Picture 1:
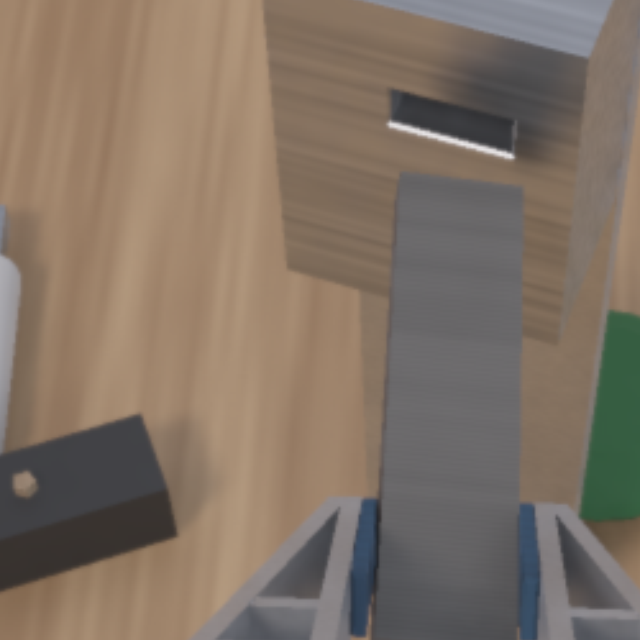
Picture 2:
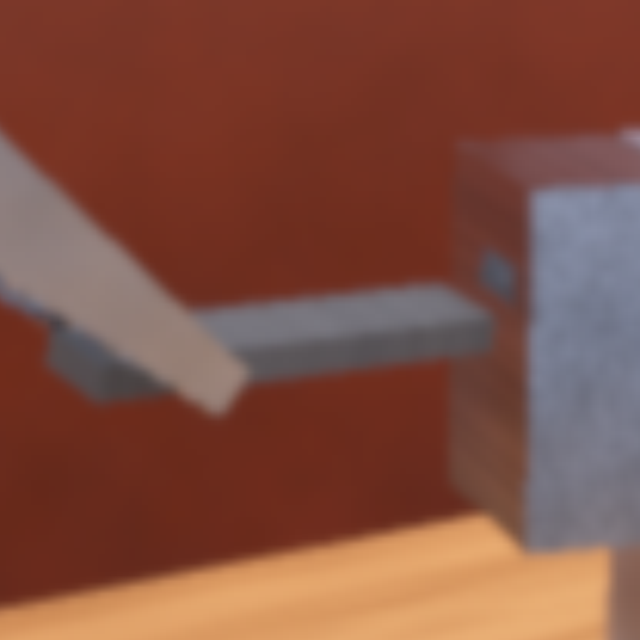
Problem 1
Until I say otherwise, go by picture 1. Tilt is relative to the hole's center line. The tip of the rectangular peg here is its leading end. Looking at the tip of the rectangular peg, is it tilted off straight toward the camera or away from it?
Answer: Away

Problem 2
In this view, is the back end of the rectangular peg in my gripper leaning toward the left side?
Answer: No

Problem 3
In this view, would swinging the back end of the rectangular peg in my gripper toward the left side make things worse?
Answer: No

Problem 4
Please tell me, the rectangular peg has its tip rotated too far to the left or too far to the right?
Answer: Too far to the left.

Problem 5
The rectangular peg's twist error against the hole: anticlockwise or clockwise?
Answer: The twist error is clockwise.

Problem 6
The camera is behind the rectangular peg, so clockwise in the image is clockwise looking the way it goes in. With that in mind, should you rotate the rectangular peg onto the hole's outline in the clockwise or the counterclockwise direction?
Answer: Rotate it in the counterclockwise direction.

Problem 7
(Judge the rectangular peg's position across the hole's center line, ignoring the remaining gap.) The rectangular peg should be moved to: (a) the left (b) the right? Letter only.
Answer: a

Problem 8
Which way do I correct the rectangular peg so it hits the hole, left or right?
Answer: left

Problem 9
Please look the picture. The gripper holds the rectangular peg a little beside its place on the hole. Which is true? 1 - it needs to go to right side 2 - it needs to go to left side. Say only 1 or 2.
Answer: 2

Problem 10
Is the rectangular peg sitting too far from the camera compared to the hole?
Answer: Yes

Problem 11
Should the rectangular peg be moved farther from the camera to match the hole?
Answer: No

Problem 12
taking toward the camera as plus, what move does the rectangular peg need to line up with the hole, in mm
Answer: +3.1 mm

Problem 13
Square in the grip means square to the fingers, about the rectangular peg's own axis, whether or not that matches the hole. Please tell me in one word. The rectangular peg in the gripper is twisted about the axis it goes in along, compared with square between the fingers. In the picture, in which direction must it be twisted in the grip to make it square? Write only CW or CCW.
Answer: CCW

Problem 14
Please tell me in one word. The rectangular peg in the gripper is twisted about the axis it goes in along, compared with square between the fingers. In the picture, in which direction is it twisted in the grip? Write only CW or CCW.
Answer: CW

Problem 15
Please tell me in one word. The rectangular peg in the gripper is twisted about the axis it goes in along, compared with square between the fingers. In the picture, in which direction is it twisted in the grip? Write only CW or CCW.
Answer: CW
